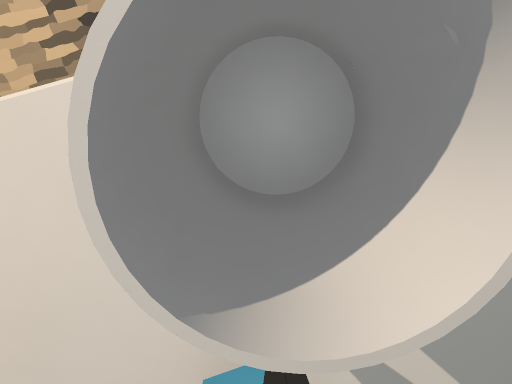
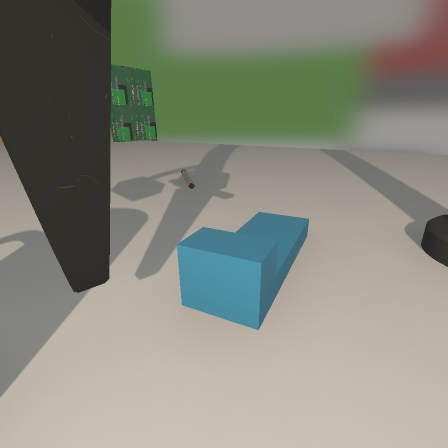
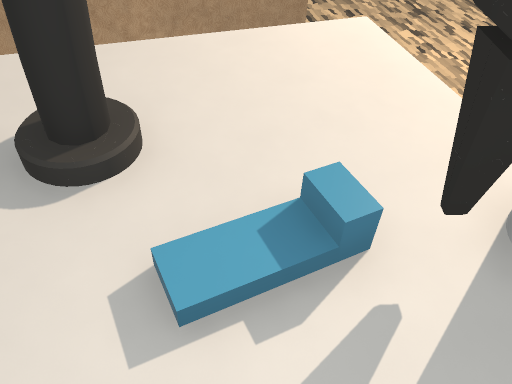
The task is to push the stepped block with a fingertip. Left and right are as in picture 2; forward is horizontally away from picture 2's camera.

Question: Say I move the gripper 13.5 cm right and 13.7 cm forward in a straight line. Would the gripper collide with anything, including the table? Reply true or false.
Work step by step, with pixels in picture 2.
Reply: Path of the gripper's tip: (90, 284) to (311, 195)
Height above the table: 3.3 cm to 3.3 cm
After 3.7 cm, a finger hits the stepped block at (177, 244).
Answer: true
